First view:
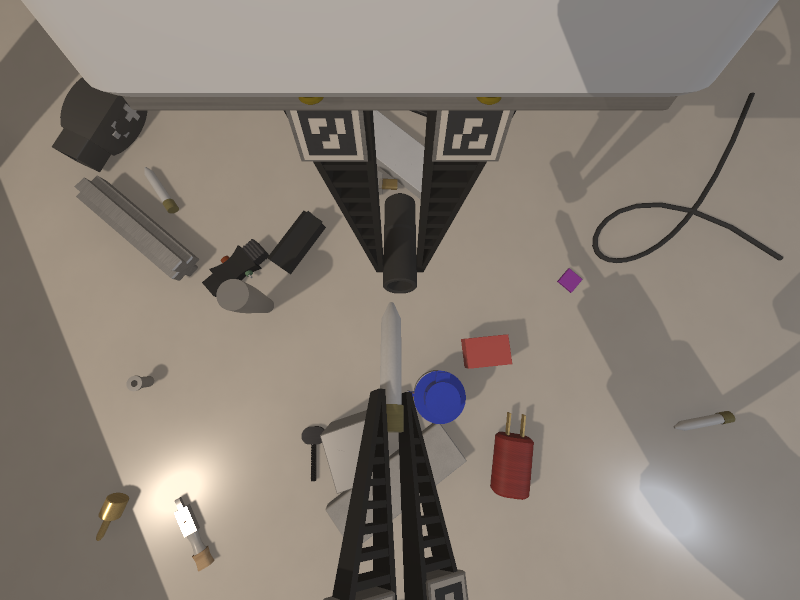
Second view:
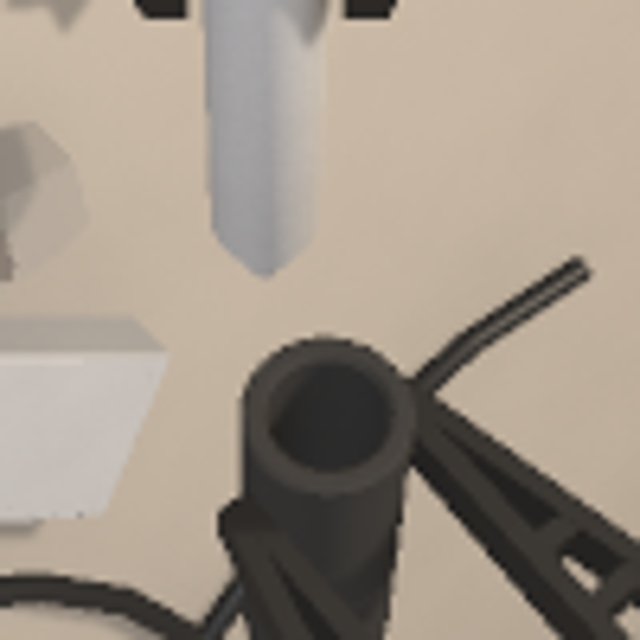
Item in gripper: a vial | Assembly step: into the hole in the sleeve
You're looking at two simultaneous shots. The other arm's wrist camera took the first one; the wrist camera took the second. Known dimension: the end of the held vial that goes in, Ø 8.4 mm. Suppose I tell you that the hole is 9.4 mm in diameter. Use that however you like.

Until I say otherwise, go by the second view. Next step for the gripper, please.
Move the vial 5.2 mm right and 11.8 mm towards the camera. Then guide it straight in.
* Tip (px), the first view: (391, 303)
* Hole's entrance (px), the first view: (400, 287)
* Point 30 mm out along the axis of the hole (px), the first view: (400, 361)
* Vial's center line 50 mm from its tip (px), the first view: (390, 427)
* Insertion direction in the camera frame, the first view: [0.00, -0.92, 0.40]
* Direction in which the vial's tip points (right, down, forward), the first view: [0.00, -0.92, 0.40]
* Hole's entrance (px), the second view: (327, 411)
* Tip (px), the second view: (264, 267)
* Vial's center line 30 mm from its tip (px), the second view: (265, 42)
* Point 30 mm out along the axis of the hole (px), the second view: (339, 205)
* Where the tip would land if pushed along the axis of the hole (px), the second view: (264, 277)
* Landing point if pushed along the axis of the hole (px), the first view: (391, 299)
